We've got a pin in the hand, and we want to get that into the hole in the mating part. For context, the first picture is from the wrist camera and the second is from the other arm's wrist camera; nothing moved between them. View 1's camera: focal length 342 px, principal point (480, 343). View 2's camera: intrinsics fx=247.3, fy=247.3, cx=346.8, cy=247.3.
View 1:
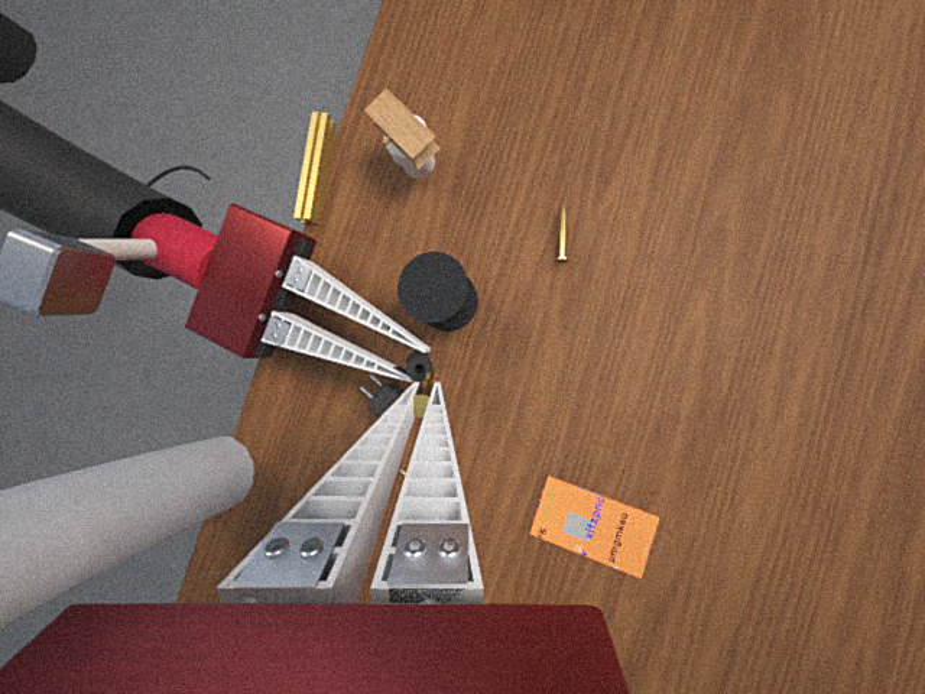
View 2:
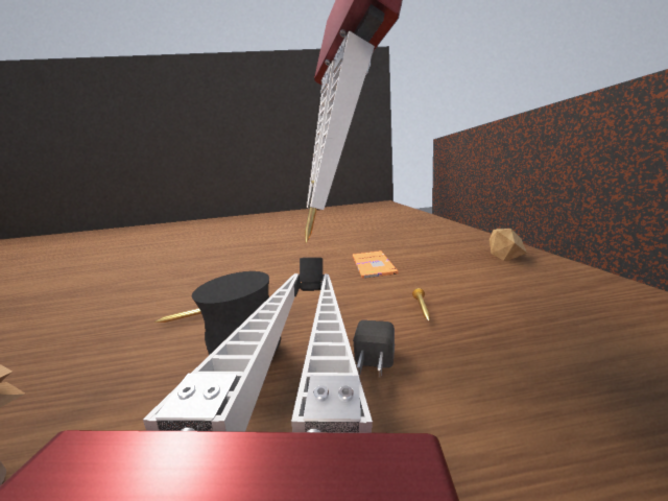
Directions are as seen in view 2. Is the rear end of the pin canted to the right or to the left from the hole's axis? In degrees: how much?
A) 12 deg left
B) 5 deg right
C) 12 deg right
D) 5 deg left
C
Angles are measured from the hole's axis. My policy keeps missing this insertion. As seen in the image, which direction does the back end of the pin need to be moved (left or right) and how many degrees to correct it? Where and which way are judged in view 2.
Left, 12 degrees
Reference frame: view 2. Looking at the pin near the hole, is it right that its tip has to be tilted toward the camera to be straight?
Yes
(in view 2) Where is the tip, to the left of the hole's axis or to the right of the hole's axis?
Left
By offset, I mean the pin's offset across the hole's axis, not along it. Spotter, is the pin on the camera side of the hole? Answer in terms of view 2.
No
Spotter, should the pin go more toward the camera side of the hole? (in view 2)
Yes
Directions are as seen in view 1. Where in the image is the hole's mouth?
(419, 369)
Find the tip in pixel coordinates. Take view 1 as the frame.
(433, 369)
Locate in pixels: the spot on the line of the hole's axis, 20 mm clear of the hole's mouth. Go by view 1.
(421, 376)
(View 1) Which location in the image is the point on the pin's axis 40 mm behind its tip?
(424, 399)
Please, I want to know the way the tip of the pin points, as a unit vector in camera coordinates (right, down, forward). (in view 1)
[-0.01, -0.30, 0.95]
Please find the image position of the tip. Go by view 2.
(305, 243)
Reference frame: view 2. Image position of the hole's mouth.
(311, 258)
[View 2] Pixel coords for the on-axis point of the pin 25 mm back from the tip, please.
(312, 211)
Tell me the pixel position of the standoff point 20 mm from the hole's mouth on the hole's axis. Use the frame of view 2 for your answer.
(311, 231)
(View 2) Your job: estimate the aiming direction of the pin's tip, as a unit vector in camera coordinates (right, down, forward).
[-0.21, 0.98, 0.01]
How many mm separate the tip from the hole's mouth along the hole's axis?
12 mm
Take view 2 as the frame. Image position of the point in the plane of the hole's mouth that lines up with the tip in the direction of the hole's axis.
(305, 258)
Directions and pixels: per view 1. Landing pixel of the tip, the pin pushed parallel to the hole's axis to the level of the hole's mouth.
(431, 365)
